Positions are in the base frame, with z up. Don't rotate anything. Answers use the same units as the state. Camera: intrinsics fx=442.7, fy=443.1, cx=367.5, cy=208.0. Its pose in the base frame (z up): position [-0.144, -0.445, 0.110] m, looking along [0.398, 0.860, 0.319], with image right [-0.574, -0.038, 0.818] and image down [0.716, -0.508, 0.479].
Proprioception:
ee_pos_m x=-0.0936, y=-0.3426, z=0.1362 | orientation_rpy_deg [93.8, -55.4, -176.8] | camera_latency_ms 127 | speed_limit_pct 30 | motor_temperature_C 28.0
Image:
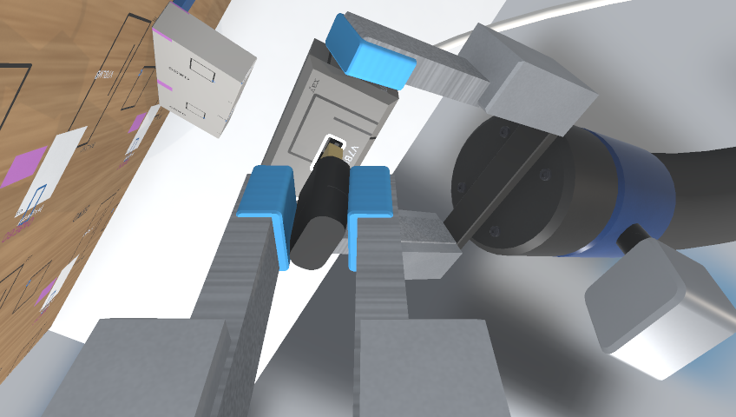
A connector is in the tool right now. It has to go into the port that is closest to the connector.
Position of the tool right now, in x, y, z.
x=-0.0936, y=-0.3426, z=0.1362

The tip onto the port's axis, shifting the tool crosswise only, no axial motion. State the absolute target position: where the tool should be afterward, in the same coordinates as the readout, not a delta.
x=-0.0936, y=-0.3426, z=0.1361
